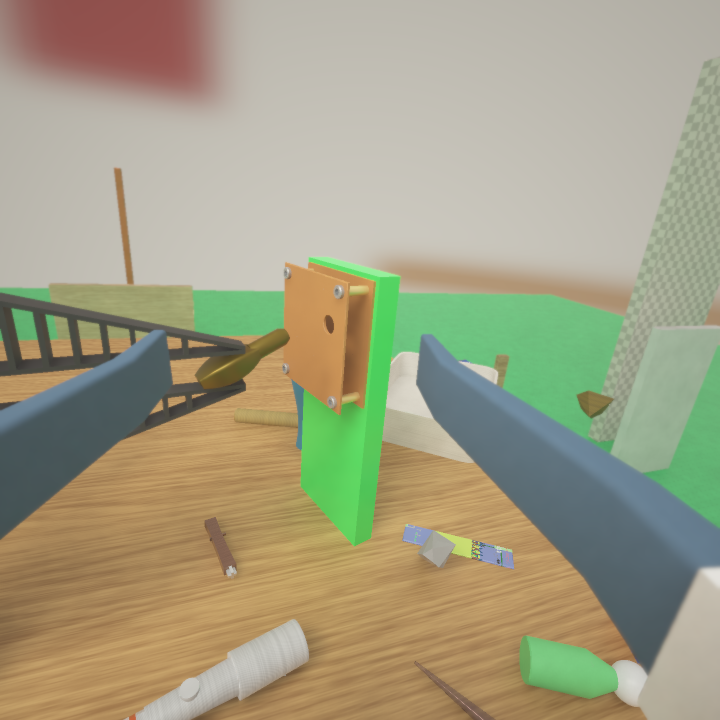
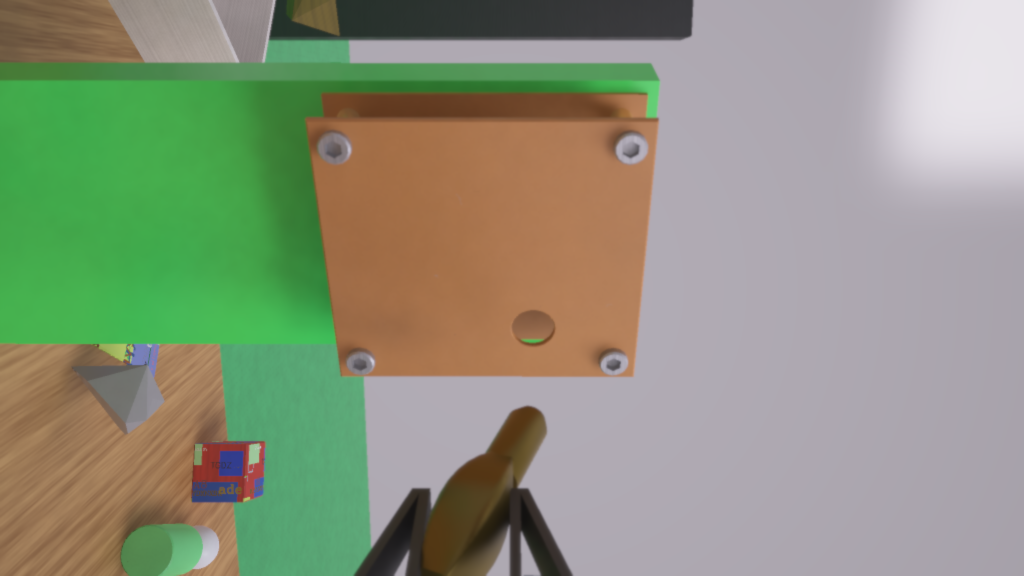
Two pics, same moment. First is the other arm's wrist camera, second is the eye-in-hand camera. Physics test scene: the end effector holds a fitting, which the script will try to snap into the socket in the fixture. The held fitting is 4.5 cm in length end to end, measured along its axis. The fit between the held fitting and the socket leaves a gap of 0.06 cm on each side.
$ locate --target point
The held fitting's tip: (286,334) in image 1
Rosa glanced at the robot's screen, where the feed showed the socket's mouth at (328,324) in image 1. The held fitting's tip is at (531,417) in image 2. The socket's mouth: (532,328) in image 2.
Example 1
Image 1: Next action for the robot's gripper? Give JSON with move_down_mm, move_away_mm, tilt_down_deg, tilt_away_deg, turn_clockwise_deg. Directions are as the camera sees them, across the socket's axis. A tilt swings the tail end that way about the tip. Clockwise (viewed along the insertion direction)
{"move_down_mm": -2.0, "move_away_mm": 3.7, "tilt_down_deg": -21, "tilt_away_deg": -7, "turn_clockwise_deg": 0}
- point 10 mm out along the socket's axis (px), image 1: (311,326)
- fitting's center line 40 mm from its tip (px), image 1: (209,376)
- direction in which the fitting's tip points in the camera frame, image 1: [0.77, -0.49, 0.42]
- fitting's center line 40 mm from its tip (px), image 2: (447,563)
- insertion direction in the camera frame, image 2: [0.00, -0.52, 0.85]
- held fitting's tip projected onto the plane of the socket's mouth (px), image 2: (529,343)
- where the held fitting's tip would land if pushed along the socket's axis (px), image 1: (332,328)
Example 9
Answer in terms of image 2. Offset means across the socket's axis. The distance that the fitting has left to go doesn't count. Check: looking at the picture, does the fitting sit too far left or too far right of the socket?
Too far left
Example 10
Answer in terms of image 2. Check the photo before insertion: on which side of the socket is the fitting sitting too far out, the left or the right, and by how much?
The left, 0.9 mm
